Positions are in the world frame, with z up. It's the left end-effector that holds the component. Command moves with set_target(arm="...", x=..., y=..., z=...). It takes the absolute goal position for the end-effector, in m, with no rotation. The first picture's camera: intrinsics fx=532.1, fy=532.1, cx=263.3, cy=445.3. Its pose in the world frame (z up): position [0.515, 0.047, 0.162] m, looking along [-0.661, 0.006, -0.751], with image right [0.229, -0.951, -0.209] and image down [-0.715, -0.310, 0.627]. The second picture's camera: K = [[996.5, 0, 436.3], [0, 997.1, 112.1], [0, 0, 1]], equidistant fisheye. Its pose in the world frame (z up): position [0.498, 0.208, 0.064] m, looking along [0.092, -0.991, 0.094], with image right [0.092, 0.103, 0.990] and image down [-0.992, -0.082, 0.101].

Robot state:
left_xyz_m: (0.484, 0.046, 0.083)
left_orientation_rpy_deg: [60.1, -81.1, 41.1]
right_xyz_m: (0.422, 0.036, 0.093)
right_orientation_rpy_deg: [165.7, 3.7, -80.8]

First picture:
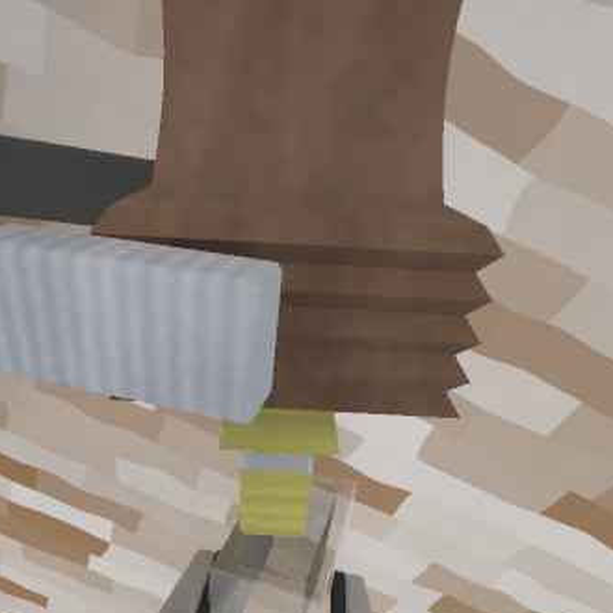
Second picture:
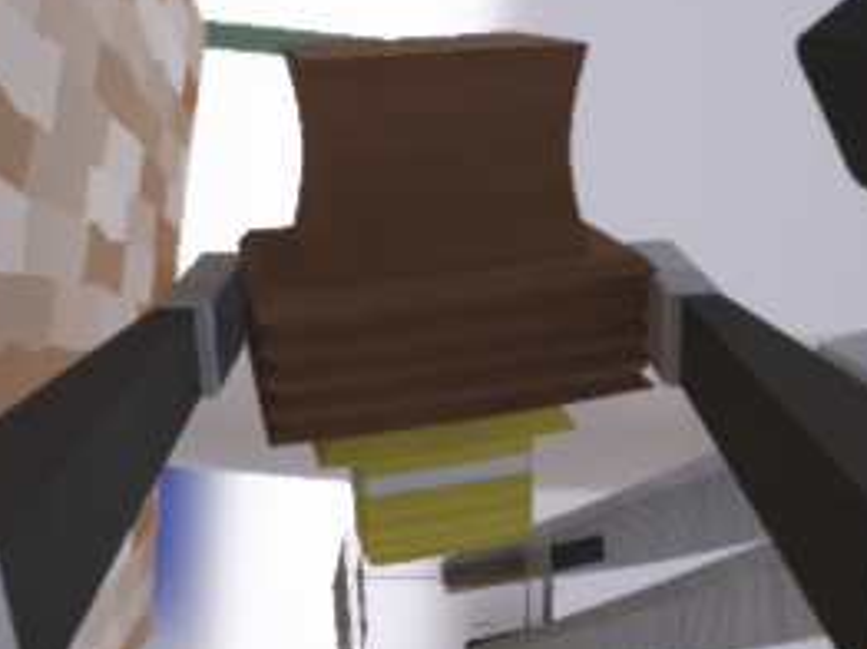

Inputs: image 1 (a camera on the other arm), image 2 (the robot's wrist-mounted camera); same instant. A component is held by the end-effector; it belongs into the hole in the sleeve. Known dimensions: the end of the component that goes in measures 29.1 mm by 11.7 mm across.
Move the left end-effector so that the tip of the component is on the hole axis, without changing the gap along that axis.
set_target(arm="left", x=0.485, y=0.041, z=0.083)
